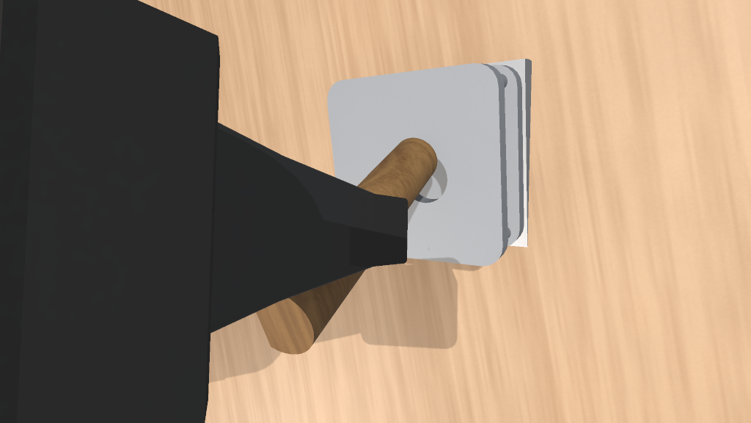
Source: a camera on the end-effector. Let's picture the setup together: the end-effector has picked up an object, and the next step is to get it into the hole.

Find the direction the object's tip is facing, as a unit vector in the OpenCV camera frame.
[0.38, -0.46, 0.81]
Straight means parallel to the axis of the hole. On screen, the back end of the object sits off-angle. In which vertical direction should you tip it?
Up
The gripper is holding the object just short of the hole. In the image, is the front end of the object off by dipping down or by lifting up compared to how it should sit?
up
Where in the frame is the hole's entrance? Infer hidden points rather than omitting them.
(423, 178)
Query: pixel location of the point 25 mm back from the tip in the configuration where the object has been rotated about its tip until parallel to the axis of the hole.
(373, 173)
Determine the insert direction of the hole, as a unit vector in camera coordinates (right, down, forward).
[0.52, -0.24, 0.82]
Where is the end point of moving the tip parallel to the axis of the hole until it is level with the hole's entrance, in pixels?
(419, 158)
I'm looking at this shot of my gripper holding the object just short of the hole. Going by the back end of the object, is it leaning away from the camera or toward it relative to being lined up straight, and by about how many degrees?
Toward the camera, 3°
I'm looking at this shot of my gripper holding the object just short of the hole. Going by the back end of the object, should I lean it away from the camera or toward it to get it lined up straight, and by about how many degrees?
Away from the camera, 3°
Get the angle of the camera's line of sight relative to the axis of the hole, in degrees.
28 degrees
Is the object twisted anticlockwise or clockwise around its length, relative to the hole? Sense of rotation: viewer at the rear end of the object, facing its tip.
Anticlockwise
